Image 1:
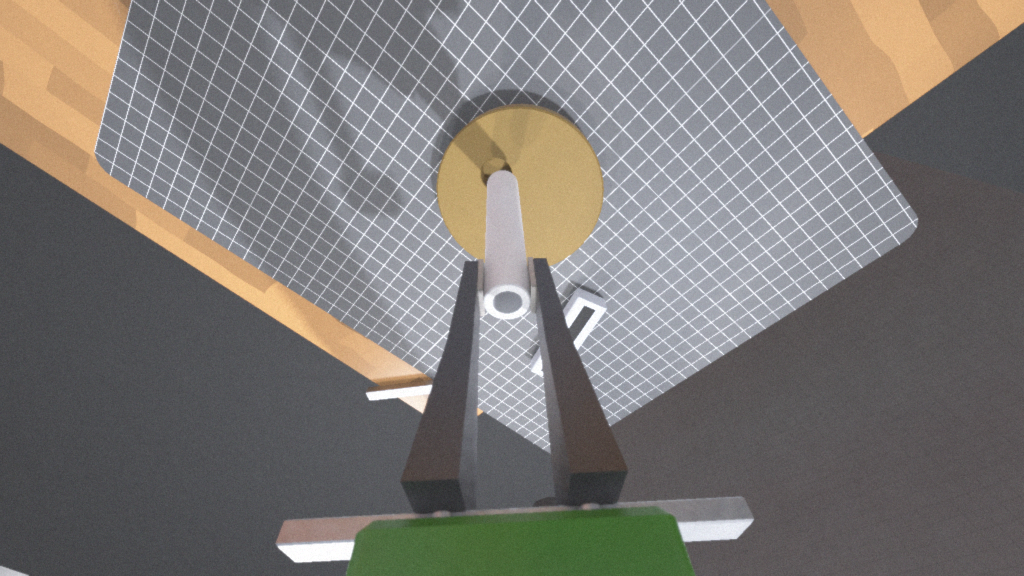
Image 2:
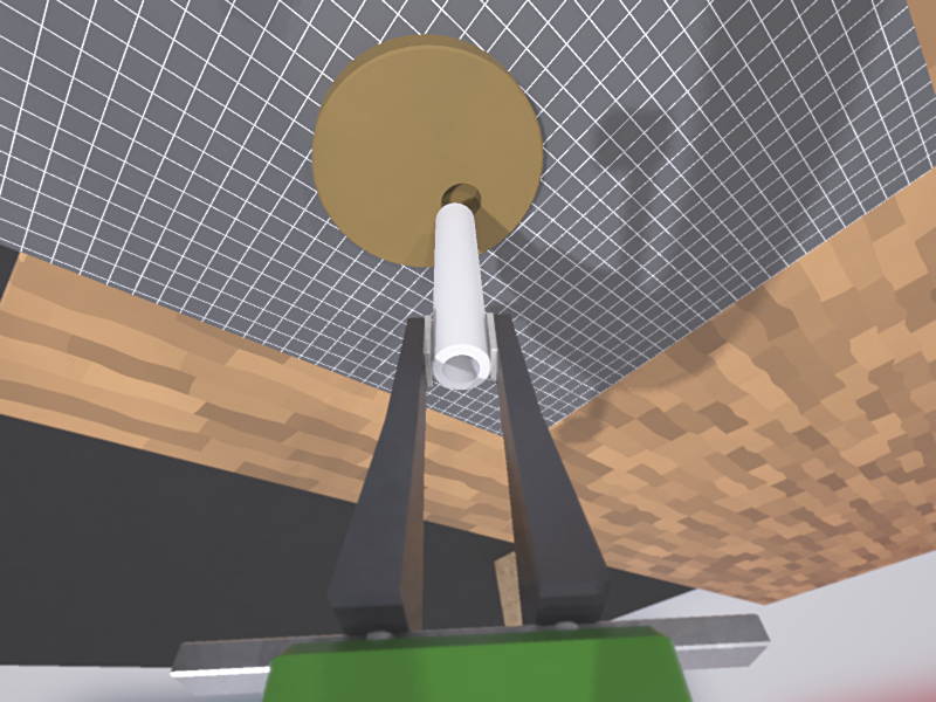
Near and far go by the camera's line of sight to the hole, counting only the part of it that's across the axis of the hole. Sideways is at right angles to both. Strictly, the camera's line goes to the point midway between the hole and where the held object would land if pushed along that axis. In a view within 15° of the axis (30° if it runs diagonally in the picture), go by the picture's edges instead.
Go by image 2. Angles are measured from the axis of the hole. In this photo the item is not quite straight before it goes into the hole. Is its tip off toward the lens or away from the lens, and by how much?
Away from the lens, 9°

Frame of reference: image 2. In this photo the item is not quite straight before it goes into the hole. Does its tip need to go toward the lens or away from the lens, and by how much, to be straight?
Toward the lens, 9°

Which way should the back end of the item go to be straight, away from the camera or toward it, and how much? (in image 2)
Away from the camera, 9 degrees.

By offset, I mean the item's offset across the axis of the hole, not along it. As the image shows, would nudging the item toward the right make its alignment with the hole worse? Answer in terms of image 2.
No

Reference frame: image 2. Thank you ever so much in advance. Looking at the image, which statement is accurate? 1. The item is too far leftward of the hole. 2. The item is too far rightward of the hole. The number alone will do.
1

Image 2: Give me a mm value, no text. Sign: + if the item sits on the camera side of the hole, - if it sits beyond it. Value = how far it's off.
2.7

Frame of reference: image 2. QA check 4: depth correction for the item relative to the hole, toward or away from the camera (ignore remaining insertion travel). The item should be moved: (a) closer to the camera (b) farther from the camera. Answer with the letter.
b

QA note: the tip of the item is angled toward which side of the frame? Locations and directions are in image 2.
Right

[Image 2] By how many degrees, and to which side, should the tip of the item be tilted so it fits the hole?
4° to the left
